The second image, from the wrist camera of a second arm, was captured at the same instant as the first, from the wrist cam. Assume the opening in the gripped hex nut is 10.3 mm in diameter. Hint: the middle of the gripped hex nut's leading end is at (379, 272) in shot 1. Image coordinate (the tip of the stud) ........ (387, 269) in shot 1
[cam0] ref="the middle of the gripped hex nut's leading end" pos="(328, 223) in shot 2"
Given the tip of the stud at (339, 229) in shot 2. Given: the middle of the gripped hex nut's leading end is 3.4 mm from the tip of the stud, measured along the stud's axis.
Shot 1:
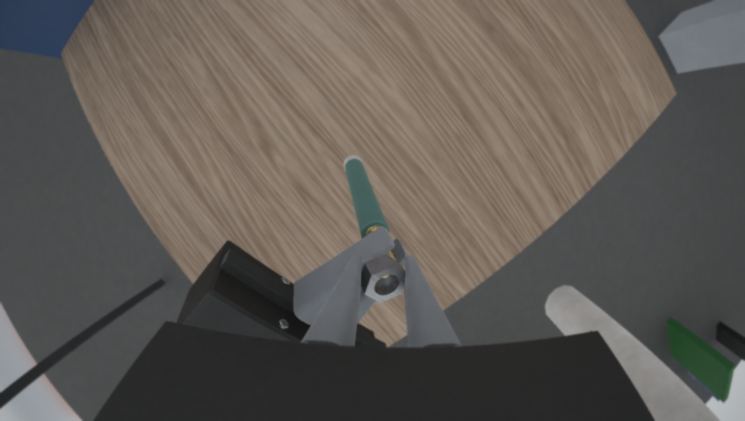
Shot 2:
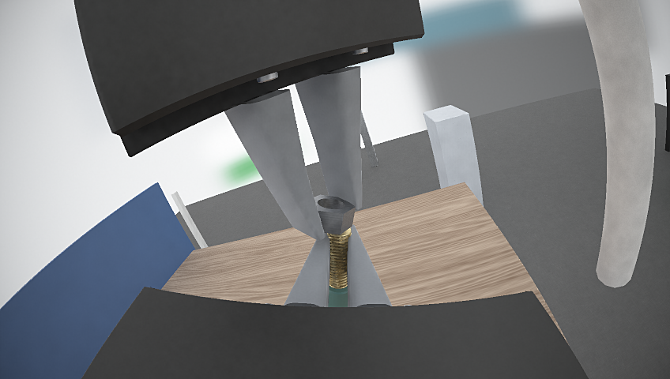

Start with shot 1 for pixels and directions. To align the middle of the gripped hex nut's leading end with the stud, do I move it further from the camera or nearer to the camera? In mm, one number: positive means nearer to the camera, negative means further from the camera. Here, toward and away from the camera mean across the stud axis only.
-2.9
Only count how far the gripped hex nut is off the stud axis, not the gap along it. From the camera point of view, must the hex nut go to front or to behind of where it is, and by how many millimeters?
To behind, 2.9 mm
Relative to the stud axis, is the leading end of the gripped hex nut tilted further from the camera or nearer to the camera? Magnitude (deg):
Nearer, 3°
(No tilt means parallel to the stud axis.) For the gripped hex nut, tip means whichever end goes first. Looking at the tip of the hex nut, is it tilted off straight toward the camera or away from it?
Toward
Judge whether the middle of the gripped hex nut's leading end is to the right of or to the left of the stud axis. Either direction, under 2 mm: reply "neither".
Left
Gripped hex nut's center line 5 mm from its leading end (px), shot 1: (383, 279)
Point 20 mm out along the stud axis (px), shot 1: (398, 302)
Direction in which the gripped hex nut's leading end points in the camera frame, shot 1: [-0.33, -0.45, 0.83]
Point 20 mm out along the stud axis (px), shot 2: (339, 182)
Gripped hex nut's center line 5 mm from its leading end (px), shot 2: (329, 212)
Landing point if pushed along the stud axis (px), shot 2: (328, 231)
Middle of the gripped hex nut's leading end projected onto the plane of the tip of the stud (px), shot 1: (377, 267)
